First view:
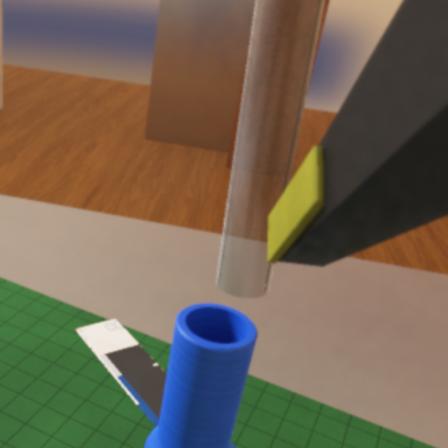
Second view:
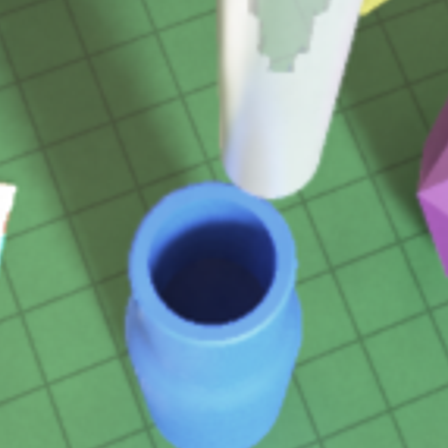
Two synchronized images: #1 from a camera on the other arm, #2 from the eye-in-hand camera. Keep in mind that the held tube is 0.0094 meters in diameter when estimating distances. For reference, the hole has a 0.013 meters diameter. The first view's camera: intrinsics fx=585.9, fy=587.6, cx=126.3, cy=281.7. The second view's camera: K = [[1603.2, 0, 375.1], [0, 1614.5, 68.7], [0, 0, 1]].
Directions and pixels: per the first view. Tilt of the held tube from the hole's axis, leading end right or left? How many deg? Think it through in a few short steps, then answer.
Leading end at (242, 285)
30 mm back along its center line: (271, 112)
If it were straight, that would be at (280, 115)
The difference has a component of 9.8 px left
At about 6.66 px/mm, that's 9.8 / 6.66 = 1.5 mm
Its upper end leans asin(1.5 / 30) = 3° that way, so its leading end points right
So: Right, 3°
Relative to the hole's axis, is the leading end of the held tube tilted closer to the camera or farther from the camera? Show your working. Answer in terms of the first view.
If it were straight, the held tube would be seen about 61° from end-on
It's seen about 64° from end-on
Its upper end leans 64 - 61 = 3° farther from the camera, so its leading end points closer to the camera
So: Closer
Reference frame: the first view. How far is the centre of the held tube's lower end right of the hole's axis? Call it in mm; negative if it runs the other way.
3.1
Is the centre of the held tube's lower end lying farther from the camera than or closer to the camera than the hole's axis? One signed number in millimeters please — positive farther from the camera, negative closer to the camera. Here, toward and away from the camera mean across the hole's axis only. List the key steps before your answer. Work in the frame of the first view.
Leading end at (242, 285), hole at (216, 324)
Gap along the axis ≈ 15.0 mm
Pushed straight in, it lands at (227, 352)
Its miss has a component of 25.2 px closer to the camera
Scale that way ≈ 2.86 px/mm
Offset = 25.2 / 2.86 = 8.8 mm
So: -8.8
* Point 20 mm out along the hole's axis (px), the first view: (235, 236)
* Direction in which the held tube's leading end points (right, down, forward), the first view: [-0.06, 0.89, 0.46]
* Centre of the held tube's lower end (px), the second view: (270, 148)
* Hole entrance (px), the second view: (212, 261)
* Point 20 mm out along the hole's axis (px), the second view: (212, 216)
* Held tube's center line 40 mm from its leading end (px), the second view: (284, 30)
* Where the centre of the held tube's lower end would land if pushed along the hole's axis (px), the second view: (266, 187)
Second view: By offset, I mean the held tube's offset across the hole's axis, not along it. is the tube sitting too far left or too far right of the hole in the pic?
too far right
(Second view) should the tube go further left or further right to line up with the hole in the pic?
further left
